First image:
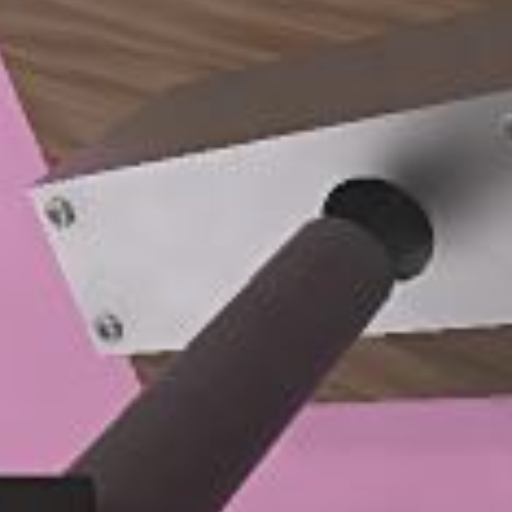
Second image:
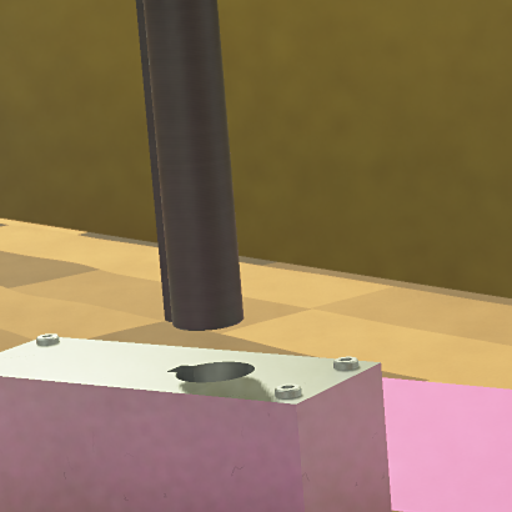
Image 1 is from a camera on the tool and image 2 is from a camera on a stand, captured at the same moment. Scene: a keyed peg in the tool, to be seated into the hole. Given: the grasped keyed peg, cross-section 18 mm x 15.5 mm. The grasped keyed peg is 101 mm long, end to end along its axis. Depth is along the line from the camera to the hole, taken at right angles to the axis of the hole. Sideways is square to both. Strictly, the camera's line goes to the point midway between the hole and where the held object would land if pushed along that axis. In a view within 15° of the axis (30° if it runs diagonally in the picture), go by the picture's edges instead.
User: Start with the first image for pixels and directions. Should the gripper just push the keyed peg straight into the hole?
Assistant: Yes. It's lined up and straight, so guide it straight in.
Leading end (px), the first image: [341, 265]
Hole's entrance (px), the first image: [376, 230]
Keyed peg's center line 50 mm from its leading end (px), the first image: [163, 470]
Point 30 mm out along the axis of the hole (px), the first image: [286, 332]
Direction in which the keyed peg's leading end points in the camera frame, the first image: [0.58, -0.36, 0.73]
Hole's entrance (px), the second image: [215, 371]
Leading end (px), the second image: [208, 322]
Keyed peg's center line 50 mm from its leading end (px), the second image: [188, 93]
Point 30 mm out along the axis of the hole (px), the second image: [203, 236]
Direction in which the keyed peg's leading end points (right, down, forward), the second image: [0.07, 0.98, 0.17]
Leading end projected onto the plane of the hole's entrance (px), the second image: [212, 371]
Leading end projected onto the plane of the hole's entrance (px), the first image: [372, 230]
